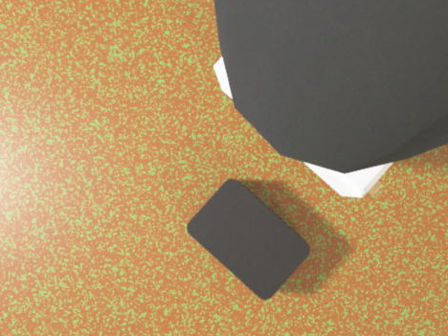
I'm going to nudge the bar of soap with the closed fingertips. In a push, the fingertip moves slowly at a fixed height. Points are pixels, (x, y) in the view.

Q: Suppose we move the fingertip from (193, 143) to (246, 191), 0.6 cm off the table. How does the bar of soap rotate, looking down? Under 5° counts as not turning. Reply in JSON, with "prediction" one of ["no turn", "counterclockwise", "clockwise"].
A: {"prediction": "clockwise"}
